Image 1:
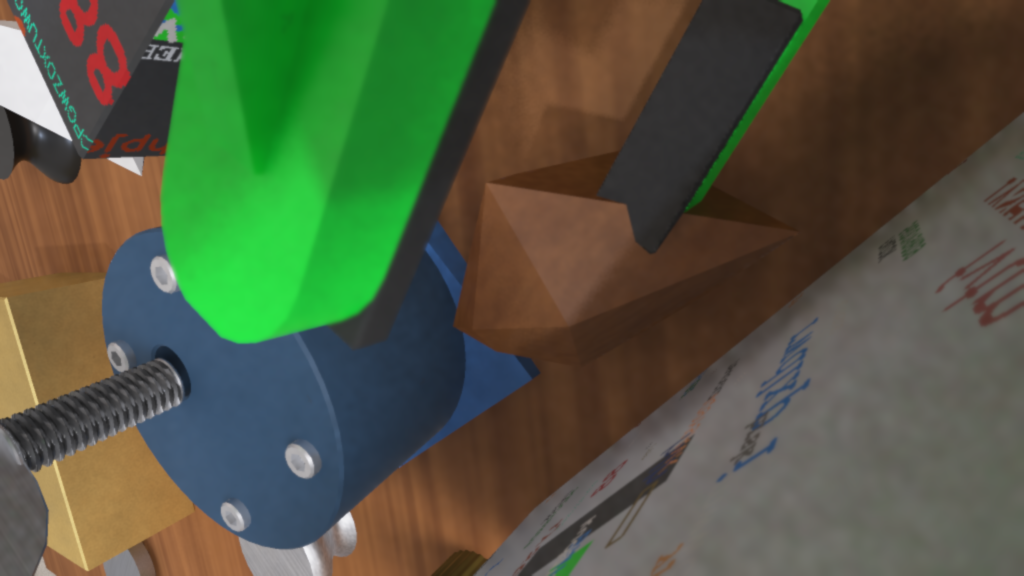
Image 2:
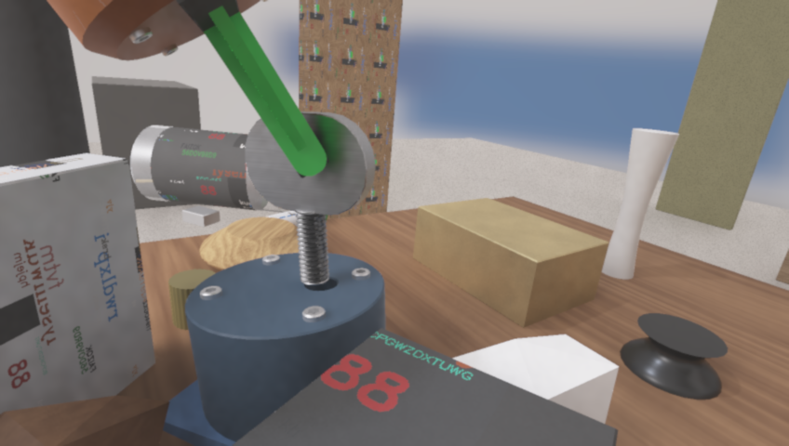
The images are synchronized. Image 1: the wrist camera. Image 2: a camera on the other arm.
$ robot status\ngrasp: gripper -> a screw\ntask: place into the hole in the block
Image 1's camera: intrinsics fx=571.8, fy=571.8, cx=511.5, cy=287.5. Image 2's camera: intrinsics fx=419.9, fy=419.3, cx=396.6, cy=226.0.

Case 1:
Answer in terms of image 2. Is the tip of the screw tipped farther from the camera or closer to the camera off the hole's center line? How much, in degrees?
2° farther

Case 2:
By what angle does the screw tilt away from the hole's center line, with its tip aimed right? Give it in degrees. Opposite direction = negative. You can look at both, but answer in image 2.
-1

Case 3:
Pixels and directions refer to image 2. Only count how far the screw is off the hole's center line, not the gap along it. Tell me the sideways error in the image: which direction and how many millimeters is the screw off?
Left, 2.1 mm

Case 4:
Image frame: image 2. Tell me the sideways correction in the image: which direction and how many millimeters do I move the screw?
Right, 2.1 mm

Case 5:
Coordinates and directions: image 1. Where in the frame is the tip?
(169, 381)

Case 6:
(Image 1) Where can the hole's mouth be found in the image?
(170, 372)

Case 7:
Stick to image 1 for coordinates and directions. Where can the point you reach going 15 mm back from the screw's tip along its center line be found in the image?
(81, 418)

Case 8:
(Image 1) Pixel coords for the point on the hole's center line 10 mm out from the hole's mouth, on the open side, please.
(116, 397)

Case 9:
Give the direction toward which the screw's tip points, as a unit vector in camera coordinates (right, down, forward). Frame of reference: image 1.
[0.47, -0.28, 0.83]

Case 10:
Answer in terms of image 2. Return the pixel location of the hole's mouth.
(321, 283)

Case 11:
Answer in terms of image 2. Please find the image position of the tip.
(315, 279)

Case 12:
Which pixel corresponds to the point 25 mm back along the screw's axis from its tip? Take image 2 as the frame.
(310, 210)

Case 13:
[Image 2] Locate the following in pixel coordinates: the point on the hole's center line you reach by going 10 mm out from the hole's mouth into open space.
(319, 256)

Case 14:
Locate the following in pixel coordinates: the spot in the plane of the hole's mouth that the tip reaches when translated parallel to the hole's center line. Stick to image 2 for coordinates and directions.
(315, 284)

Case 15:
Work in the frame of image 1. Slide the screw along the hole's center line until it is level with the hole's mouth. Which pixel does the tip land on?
(177, 377)
